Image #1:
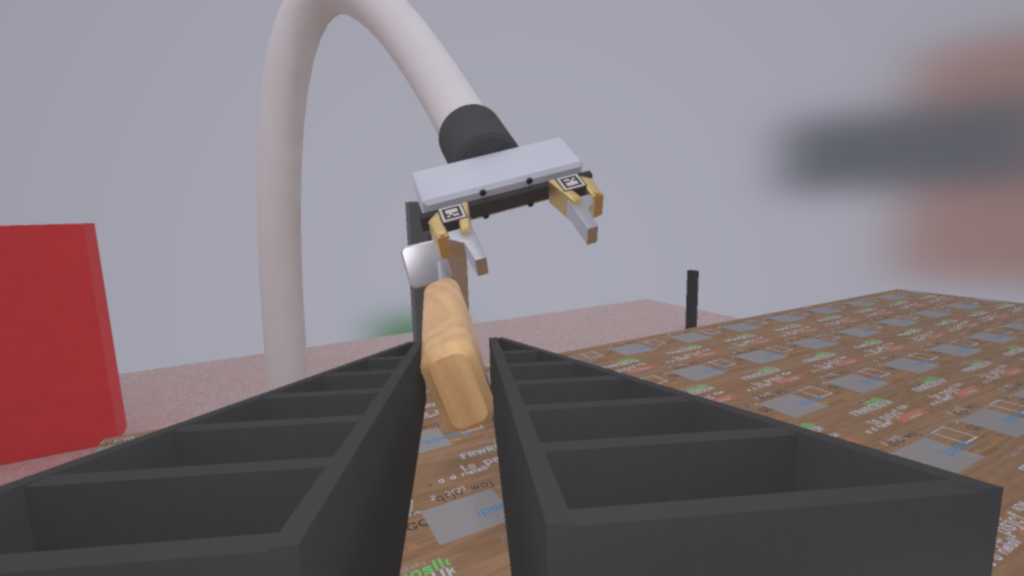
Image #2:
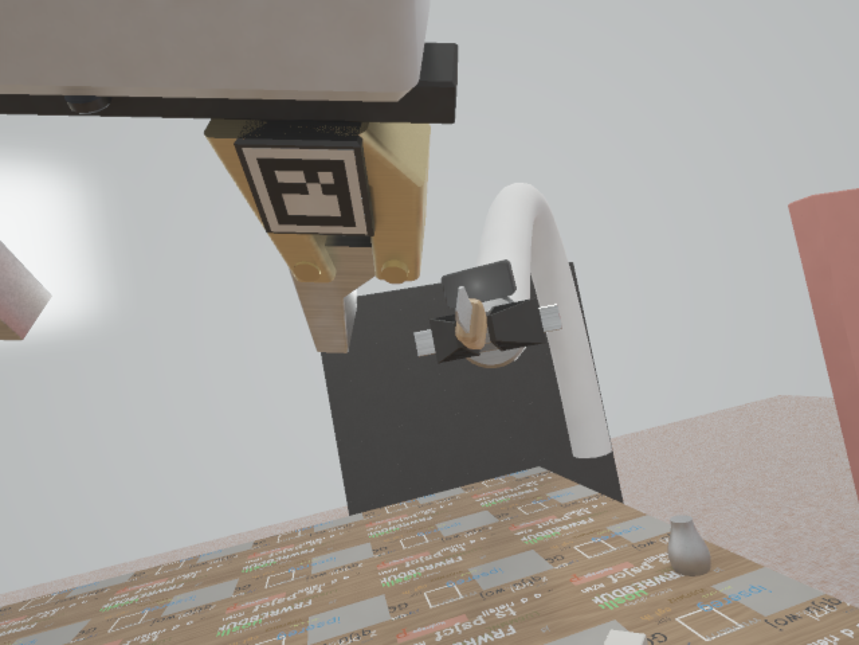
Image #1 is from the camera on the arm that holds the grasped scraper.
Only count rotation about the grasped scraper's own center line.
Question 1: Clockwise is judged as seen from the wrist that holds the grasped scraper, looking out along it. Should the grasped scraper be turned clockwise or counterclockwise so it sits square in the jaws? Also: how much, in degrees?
18 degrees clockwise

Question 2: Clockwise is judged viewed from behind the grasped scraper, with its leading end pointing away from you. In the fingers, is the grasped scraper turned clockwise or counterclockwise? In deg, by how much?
18 degrees counterclockwise

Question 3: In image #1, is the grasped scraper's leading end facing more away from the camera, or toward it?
away

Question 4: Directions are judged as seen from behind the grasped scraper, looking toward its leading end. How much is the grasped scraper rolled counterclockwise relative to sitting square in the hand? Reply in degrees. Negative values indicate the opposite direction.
18
